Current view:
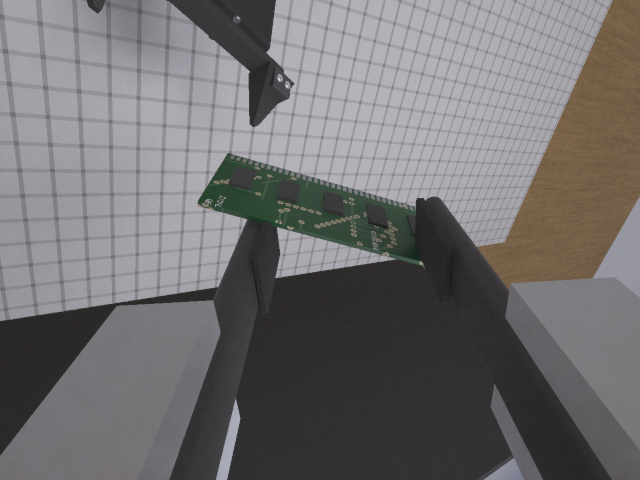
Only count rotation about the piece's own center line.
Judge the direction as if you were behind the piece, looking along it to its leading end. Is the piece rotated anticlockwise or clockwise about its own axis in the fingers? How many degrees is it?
20.7° clockwise
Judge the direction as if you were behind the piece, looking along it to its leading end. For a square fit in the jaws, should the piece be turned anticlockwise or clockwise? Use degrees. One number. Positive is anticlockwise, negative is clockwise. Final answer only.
20.7
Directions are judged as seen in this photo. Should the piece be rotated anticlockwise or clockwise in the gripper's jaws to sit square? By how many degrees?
20.7° anticlockwise
